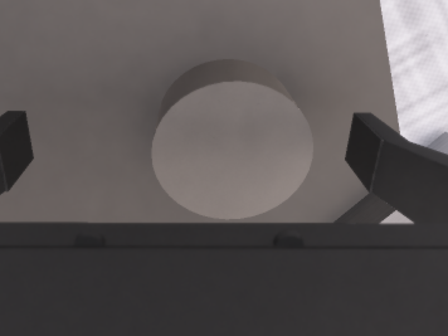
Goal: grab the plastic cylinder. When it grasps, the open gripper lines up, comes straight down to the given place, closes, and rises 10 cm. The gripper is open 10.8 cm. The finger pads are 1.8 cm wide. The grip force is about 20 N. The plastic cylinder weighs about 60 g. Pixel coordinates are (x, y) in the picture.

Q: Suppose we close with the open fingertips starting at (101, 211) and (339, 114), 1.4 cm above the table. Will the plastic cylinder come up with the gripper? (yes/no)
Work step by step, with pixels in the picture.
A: Way in: clear.
The fingers overlap it by 0.9 cm from their tips.
Width at the pads: 6.0 cm
Once gripped, the pads press on it head-on.
Weight: about 60 g
Center of mass: (228, 138), 0.8 cm horizontally from the middle of where it's gripped
The pads can hold that.
Answer: yes
